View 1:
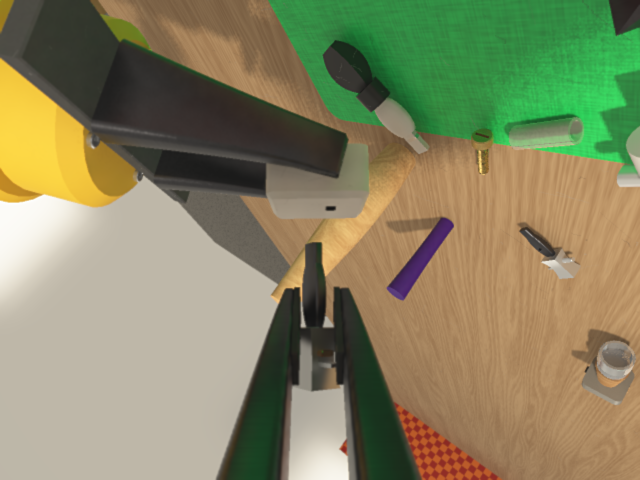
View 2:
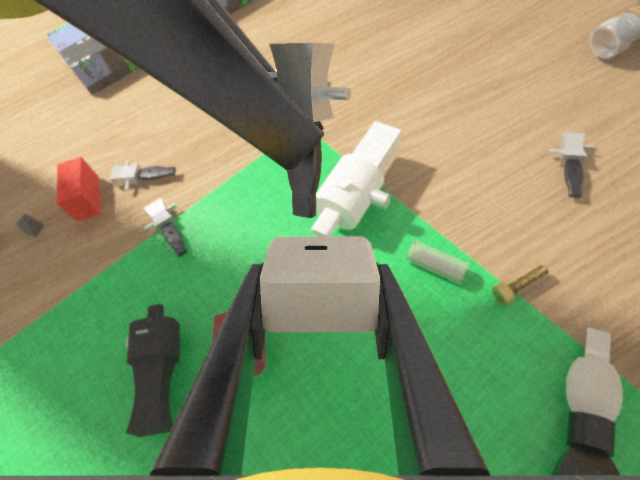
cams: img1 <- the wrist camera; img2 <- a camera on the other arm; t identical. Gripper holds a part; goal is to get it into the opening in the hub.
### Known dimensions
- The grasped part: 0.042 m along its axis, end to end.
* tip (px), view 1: [313, 243]
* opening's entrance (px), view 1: [330, 208]
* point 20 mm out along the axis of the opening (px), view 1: [331, 271]
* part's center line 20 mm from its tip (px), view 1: [314, 309]
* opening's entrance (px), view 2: [316, 247]
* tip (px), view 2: [304, 215]
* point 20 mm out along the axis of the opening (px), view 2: [315, 179]
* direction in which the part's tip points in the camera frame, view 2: [0.00, 0.93, 0.36]
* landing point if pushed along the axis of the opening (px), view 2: [304, 255]
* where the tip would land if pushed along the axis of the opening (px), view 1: [313, 206]
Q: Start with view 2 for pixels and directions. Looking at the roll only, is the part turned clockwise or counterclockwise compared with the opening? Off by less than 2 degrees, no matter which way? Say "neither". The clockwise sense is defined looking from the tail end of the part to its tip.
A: clockwise
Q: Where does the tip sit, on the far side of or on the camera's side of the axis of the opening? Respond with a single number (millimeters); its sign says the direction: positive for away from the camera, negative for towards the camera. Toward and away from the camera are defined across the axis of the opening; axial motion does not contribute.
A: -5.5
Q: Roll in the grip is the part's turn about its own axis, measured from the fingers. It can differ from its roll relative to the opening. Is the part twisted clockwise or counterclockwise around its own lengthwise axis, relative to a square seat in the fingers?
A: clockwise
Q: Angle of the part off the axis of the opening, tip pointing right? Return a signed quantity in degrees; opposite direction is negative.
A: 0
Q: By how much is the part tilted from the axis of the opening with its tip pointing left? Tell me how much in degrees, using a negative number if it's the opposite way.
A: 0
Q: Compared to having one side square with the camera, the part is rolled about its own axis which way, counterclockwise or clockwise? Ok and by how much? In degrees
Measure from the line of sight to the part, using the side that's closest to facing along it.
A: 33 degrees clockwise
